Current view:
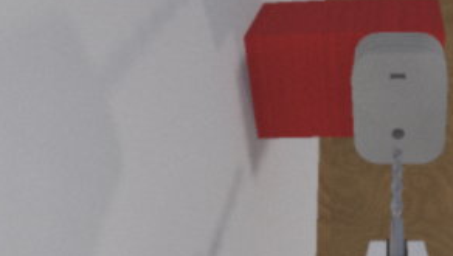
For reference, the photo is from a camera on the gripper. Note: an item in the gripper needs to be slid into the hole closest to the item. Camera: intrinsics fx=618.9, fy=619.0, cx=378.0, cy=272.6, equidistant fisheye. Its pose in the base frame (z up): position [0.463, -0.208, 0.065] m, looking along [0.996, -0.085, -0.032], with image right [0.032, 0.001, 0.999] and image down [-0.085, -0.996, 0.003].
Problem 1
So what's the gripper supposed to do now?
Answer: It's lined up and straight, so slide it straight in.
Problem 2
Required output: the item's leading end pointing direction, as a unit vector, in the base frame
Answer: [0.78, 0.62, 0.00]
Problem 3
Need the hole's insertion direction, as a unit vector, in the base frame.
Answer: [0.78, 0.62, 0.00]
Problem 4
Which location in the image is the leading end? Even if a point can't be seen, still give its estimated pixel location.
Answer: (398, 151)
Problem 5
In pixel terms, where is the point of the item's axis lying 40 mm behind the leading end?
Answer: (397, 238)
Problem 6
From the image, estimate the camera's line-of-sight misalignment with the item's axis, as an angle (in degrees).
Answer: 32°
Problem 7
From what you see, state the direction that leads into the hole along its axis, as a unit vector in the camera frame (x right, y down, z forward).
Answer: [0.03, -0.69, 0.73]
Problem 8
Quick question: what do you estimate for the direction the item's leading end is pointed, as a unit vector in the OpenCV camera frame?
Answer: [0.03, -0.69, 0.73]
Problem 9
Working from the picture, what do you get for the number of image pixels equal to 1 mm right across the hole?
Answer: 3.2
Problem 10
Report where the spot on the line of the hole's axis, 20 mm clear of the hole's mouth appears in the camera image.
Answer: (398, 169)
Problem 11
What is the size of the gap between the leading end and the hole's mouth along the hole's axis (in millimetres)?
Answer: 10.0 mm
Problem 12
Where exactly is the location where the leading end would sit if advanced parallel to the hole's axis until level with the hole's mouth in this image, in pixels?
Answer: (398, 133)
